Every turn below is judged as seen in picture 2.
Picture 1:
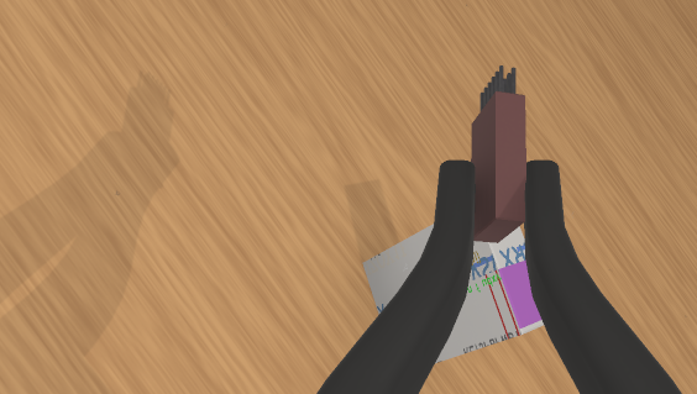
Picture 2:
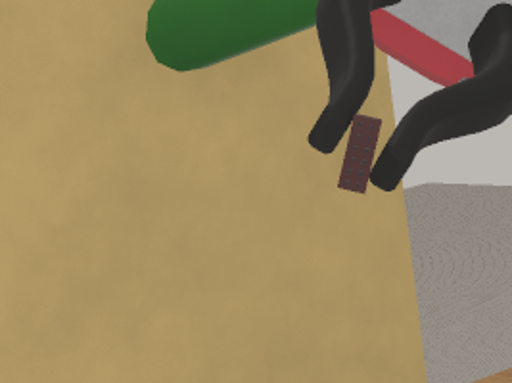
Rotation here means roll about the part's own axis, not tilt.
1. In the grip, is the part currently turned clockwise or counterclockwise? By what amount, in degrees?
counterclockwise, 18°
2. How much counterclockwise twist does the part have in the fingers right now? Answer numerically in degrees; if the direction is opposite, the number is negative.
18
